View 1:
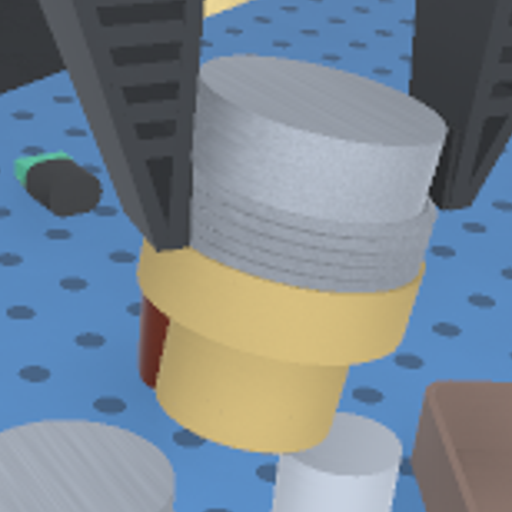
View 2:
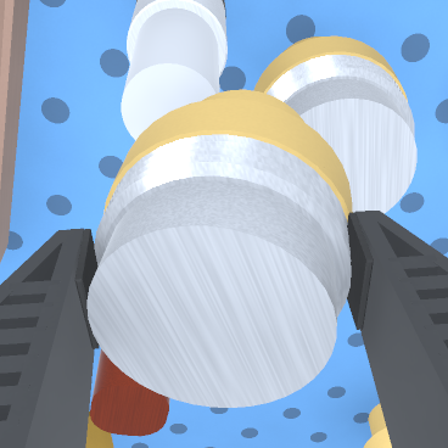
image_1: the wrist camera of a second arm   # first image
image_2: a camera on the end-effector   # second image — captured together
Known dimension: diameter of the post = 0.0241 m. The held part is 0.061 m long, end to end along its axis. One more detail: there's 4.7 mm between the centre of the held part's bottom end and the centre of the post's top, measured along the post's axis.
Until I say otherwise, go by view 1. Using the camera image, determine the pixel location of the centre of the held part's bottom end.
(242, 407)

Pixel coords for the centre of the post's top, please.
(342, 442)

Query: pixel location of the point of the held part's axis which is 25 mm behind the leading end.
(273, 290)

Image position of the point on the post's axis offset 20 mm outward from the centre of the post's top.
(357, 353)

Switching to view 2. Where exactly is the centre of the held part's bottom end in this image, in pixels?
(244, 158)

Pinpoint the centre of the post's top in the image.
(171, 112)

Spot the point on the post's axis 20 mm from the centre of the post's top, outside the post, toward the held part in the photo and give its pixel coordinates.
(166, 152)

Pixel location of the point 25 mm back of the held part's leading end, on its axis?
(233, 214)

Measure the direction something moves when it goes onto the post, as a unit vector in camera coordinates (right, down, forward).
[-0.05, -0.66, 0.75]

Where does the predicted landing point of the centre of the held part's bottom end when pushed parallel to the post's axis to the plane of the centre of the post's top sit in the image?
(243, 148)

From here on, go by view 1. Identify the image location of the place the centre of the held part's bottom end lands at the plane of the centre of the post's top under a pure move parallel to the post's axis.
(240, 427)

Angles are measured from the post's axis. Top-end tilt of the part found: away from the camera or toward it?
The top end is tilted 3.7° away from the camera.

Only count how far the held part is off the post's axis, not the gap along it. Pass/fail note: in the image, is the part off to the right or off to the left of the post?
Off to the left

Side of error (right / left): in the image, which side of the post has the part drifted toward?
Left

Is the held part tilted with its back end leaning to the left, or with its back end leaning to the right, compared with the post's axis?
Right

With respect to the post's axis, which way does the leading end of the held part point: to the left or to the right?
Left

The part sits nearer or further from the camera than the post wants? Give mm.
Further, 1 mm.

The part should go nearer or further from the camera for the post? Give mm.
Nearer, 1 mm.
